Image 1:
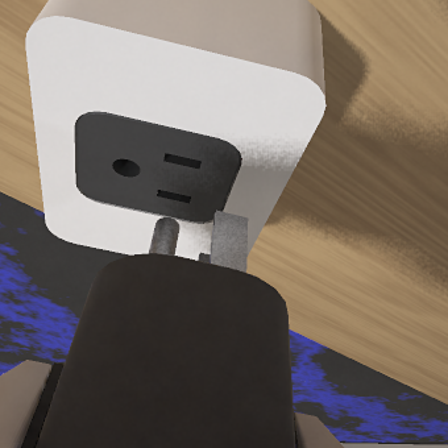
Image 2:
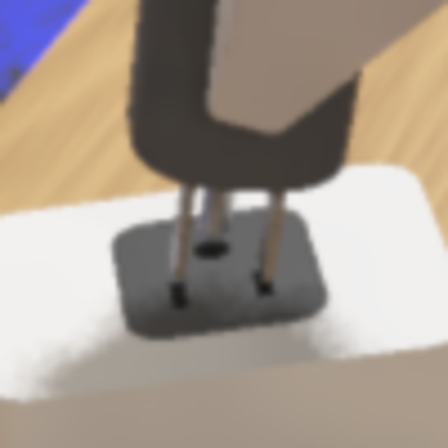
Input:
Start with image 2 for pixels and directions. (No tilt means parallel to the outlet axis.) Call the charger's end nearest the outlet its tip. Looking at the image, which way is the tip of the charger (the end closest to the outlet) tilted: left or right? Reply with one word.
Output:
left

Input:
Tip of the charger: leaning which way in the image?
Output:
Left

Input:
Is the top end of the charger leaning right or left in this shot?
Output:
Right.

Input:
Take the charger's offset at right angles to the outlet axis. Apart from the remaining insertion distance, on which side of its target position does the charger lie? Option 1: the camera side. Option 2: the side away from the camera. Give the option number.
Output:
1

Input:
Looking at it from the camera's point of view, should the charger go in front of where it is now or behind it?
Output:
behind
